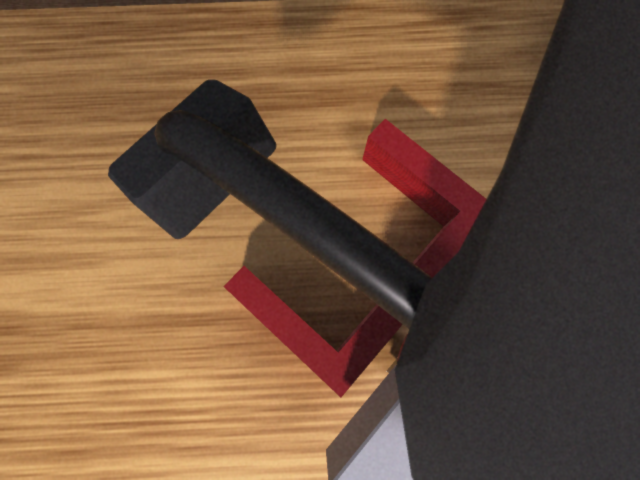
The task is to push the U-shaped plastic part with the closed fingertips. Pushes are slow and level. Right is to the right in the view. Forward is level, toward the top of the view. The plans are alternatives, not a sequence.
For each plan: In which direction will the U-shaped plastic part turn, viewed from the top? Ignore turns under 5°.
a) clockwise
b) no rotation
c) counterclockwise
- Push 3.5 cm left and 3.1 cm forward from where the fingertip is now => a
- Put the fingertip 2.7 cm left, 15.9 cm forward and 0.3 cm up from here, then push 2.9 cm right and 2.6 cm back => a
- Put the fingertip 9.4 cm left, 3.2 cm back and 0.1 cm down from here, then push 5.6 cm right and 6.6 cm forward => b
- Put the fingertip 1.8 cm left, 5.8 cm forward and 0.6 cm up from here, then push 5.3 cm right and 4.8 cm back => b
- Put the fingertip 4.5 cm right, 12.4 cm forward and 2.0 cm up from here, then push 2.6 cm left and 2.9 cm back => b
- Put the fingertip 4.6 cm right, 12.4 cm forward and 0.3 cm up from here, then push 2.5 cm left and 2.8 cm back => b
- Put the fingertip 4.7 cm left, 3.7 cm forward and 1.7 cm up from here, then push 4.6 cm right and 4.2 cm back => c
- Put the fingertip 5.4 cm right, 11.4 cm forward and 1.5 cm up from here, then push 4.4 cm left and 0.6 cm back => c
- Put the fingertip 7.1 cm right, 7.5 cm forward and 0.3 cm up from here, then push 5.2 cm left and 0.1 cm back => c
